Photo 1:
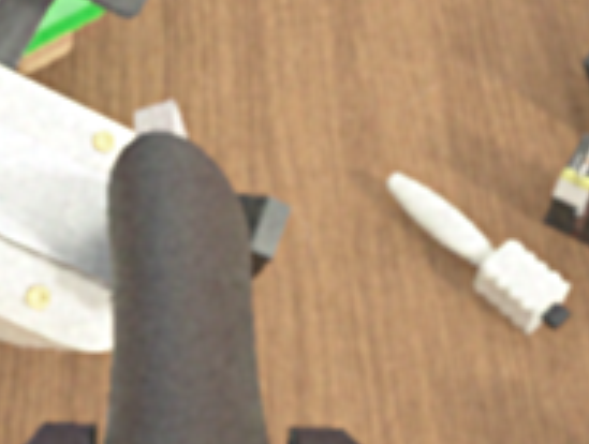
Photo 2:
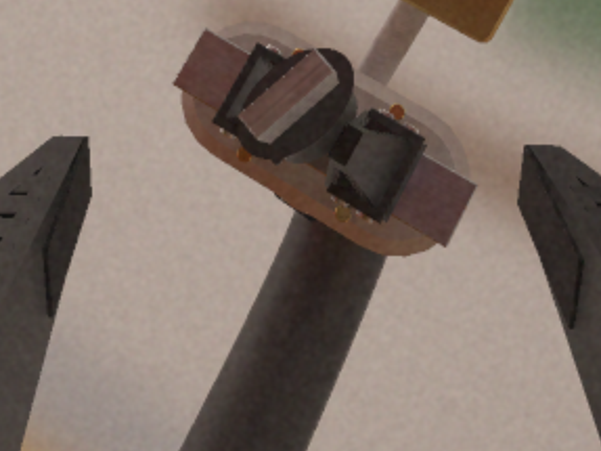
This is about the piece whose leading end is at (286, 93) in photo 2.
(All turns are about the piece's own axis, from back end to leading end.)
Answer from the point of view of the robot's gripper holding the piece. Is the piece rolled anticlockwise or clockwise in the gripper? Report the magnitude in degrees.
20° anticlockwise
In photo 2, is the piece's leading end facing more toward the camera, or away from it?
toward
